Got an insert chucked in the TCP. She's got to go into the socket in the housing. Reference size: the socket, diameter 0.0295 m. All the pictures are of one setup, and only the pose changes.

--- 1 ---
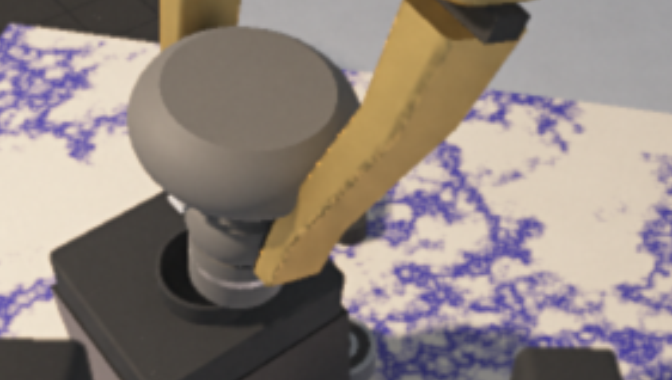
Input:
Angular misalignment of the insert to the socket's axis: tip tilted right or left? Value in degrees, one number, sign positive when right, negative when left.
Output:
-2
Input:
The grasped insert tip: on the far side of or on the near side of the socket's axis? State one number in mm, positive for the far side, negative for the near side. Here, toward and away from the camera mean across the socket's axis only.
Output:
-6
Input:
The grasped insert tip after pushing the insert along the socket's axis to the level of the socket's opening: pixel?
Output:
[237, 282]

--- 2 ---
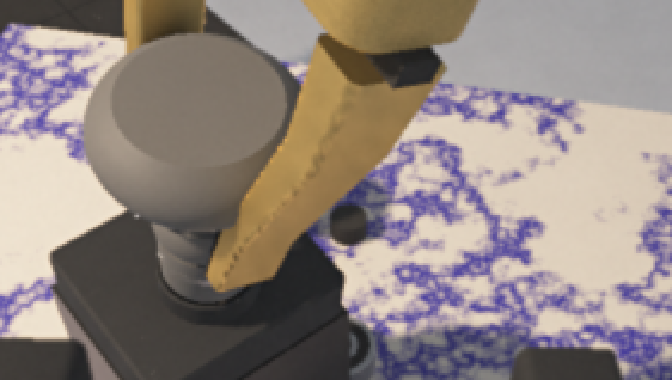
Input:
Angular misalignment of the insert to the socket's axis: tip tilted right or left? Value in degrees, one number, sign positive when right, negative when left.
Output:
0
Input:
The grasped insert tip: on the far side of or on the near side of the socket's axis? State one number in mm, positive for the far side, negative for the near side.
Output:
0
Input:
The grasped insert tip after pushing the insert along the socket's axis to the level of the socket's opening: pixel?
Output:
[208, 264]

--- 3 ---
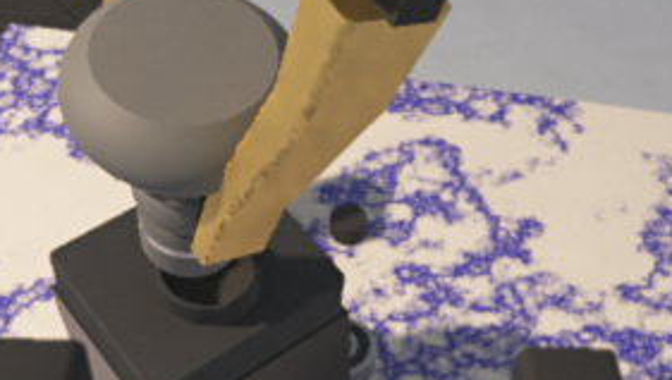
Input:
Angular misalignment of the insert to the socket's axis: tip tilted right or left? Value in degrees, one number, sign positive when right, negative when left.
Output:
-1
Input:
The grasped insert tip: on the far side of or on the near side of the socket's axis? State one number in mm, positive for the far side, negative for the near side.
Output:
-2
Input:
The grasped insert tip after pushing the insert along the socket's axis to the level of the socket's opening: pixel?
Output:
[193, 271]

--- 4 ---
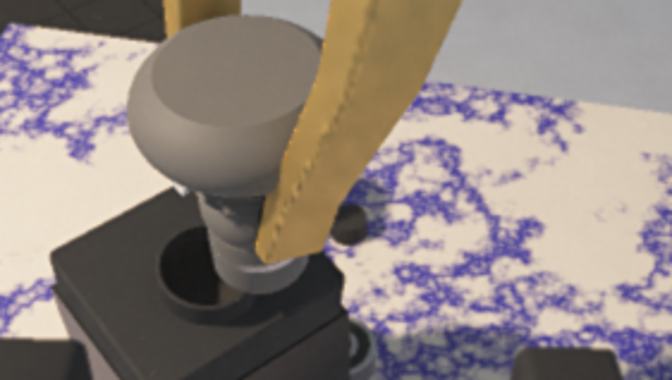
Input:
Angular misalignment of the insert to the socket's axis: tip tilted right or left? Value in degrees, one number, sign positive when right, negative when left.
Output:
+6
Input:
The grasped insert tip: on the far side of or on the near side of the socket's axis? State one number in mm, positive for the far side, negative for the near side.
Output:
0
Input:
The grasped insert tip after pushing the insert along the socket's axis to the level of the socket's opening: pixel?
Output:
[261, 263]

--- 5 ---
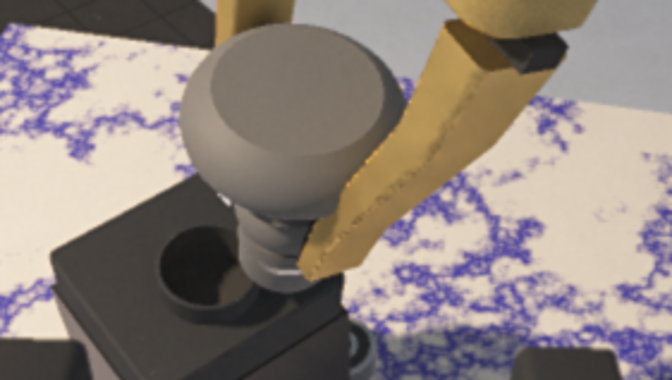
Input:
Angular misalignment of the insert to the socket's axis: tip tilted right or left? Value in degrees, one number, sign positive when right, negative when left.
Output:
0
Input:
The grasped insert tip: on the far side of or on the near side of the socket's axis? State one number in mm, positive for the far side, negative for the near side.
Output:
+3
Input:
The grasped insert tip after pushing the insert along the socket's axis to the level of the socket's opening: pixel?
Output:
[284, 259]

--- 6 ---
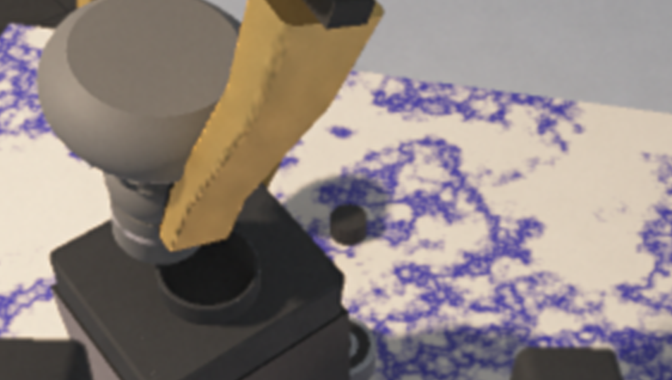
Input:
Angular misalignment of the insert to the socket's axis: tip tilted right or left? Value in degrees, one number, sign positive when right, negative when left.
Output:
-3
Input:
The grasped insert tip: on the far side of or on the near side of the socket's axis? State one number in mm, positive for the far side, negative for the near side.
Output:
+12
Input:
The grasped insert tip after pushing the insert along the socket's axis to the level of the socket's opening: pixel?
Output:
[161, 236]

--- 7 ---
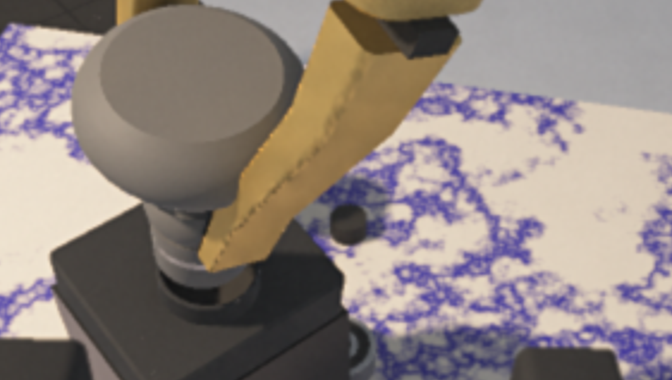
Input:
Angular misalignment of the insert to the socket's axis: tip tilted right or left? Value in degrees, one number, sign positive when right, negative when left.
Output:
0
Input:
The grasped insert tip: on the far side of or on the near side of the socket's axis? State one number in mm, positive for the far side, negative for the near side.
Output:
-2
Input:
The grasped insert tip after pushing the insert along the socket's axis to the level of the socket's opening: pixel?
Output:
[204, 269]

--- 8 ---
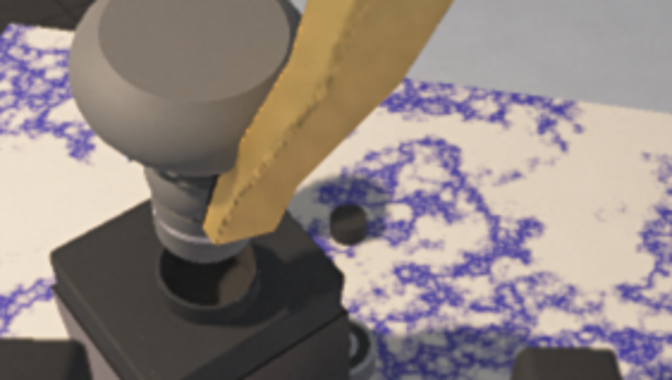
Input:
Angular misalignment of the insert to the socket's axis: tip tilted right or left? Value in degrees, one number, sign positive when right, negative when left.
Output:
0
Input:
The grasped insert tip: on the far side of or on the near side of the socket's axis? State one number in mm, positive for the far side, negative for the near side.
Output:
0
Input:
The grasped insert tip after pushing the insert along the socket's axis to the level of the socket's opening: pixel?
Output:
[207, 264]
